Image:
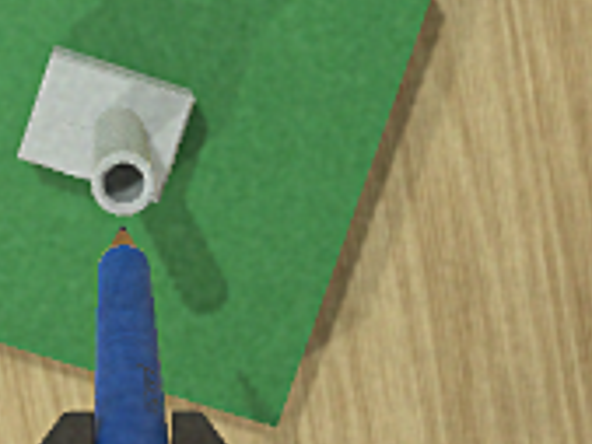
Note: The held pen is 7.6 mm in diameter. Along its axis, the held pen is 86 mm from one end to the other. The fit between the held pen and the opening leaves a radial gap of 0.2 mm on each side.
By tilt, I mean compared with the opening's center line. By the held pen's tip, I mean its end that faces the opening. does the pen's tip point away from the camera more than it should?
no
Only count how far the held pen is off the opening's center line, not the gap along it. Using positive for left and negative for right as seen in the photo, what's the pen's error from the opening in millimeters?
+1 mm
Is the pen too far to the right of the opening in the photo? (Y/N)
N
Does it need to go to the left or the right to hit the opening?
right
